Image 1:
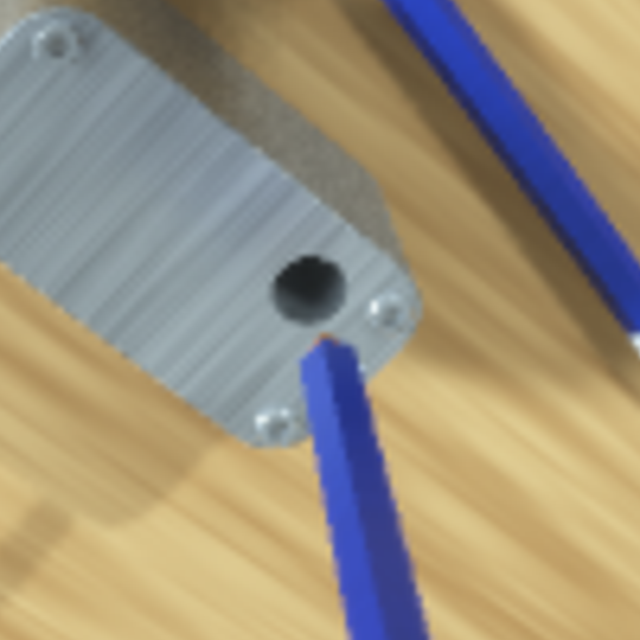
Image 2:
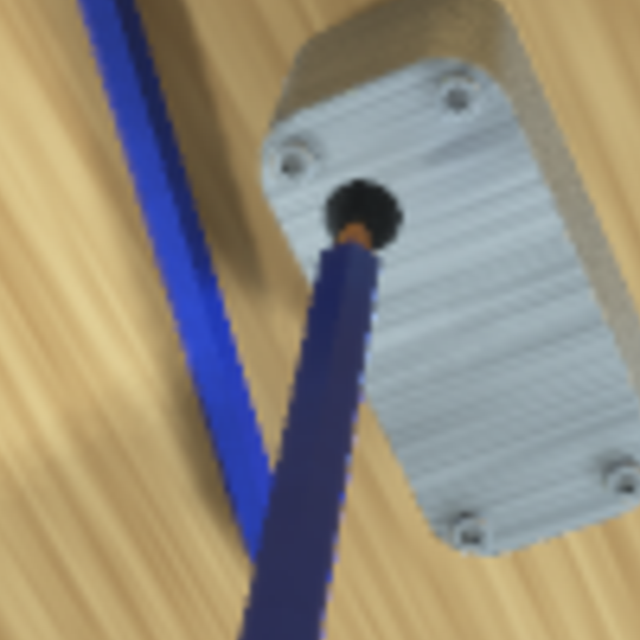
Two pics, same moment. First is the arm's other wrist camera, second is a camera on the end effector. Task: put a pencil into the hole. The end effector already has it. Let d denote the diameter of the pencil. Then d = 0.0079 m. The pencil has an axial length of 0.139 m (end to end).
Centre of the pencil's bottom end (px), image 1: [323, 334]
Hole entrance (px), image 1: [309, 290]
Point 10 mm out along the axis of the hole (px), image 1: [318, 325]
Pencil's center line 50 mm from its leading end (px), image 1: [361, 508]
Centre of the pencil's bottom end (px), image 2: [358, 220]
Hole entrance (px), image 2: [362, 217]
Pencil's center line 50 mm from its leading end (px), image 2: [312, 471]
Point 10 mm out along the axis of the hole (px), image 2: [355, 249]
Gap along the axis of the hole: 7 mm
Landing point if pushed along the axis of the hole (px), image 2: [363, 197]
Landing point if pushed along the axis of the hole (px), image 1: [316, 308]

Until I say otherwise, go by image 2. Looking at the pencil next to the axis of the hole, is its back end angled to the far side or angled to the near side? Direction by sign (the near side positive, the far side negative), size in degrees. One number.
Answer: -7

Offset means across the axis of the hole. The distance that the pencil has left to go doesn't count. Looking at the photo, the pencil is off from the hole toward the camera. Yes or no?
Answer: Yes

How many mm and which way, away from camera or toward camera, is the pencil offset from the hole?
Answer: 3 mm toward the camera.

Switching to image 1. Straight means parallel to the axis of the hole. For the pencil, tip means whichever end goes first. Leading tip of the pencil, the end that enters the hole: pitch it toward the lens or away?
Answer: Toward the lens

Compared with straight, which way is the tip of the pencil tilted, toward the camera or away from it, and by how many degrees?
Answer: Away from the camera, 7°
